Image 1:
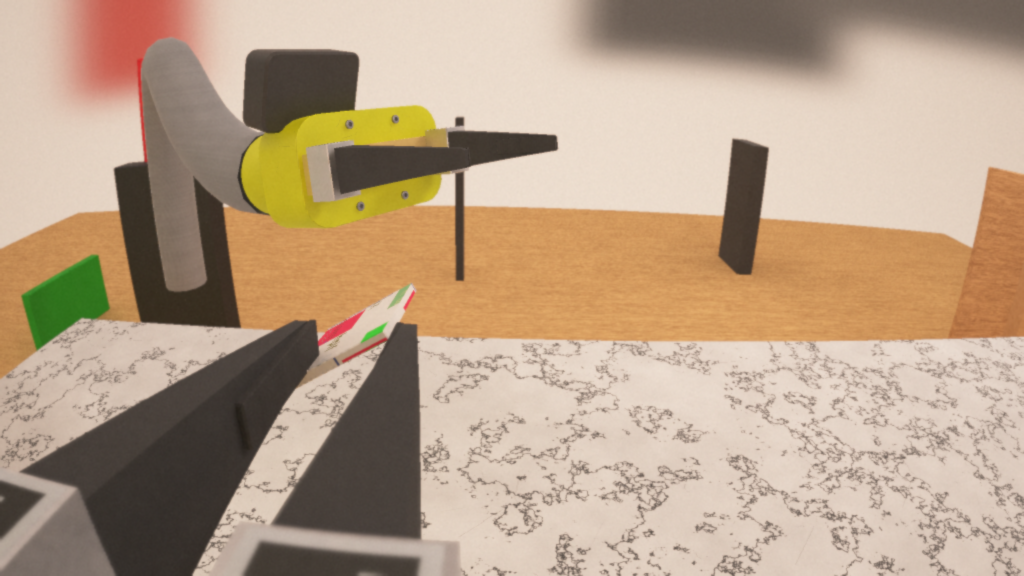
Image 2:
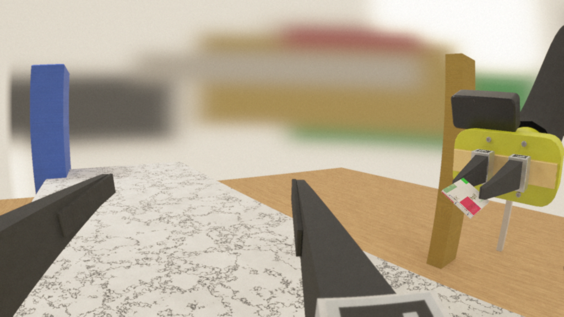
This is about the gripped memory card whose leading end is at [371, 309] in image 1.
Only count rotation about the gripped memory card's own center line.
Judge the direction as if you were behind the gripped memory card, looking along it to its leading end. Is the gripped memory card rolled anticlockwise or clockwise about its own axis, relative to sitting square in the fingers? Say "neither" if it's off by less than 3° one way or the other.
anticlockwise

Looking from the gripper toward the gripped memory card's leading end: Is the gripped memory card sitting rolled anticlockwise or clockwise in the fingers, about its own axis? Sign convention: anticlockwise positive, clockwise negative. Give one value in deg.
30

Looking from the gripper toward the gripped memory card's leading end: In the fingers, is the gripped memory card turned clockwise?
no

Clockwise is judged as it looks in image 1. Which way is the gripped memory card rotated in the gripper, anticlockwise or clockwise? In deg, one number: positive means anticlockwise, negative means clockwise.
30
